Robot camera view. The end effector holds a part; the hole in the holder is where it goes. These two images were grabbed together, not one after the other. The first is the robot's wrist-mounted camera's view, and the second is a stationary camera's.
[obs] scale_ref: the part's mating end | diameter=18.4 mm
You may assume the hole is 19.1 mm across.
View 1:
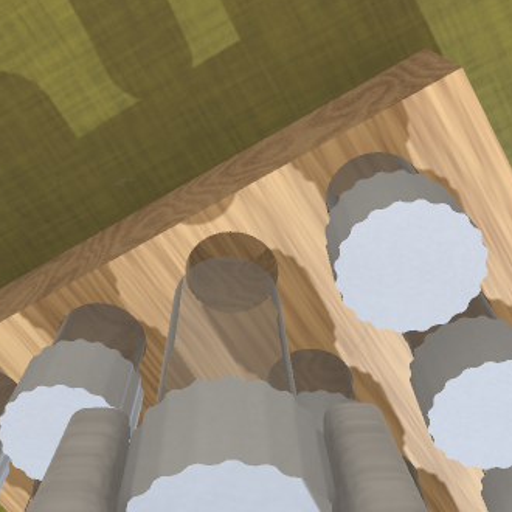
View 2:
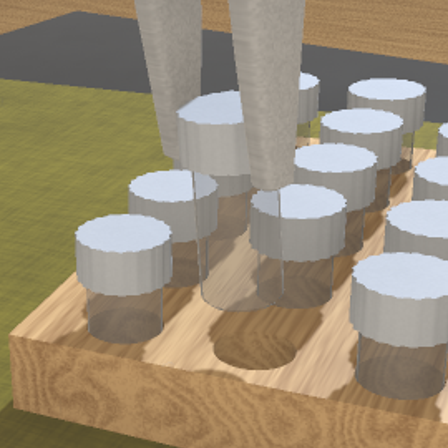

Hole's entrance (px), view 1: (231, 273)
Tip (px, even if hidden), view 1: (226, 301)
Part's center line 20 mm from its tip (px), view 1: (226, 379)
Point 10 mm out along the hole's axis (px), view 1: (229, 302)
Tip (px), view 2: (242, 295)
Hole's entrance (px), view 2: (254, 349)
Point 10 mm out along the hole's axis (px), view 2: (255, 312)
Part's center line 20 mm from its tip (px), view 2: (237, 214)
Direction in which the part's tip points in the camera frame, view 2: [0.15, 0.90, 0.40]
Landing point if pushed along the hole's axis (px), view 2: (240, 355)
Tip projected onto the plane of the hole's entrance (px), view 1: (229, 254)
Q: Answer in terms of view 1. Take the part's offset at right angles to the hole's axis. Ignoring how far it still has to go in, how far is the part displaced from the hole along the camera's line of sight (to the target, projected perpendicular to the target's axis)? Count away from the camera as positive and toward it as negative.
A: -4 mm
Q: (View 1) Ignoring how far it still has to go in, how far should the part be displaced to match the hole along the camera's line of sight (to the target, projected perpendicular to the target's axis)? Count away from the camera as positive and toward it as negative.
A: +4 mm
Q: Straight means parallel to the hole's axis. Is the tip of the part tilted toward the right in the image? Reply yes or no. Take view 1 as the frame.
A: no
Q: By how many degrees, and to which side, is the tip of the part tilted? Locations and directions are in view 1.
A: 2° to the left
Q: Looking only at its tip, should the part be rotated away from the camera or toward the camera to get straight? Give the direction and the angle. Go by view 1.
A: Toward the camera, 3°
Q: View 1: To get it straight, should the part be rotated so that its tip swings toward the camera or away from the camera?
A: Toward the camera
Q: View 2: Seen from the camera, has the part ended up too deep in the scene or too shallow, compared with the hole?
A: Too shallow
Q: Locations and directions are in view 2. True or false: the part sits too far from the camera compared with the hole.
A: False
